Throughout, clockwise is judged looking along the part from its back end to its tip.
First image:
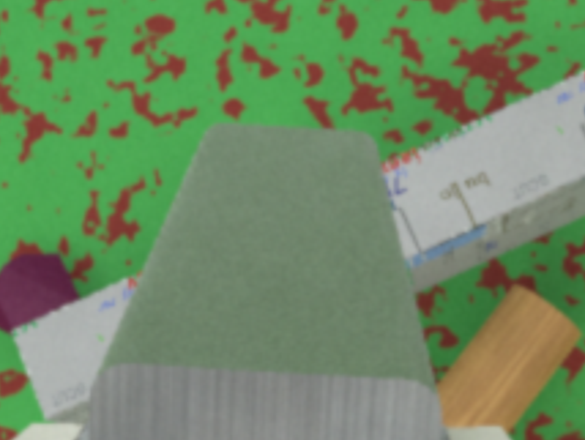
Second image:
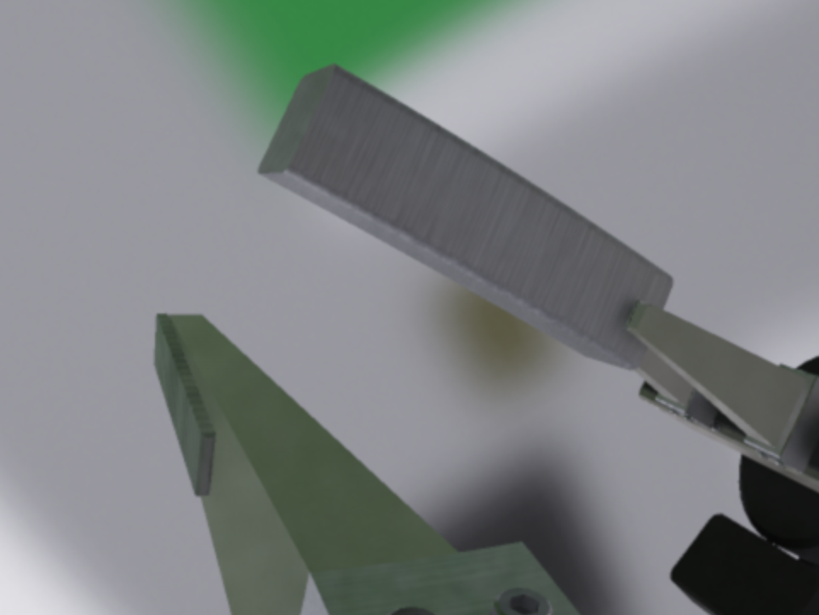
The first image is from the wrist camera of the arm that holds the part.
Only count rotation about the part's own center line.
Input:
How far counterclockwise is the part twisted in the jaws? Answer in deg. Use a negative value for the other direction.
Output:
-3.8
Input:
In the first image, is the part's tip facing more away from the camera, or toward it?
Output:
Away
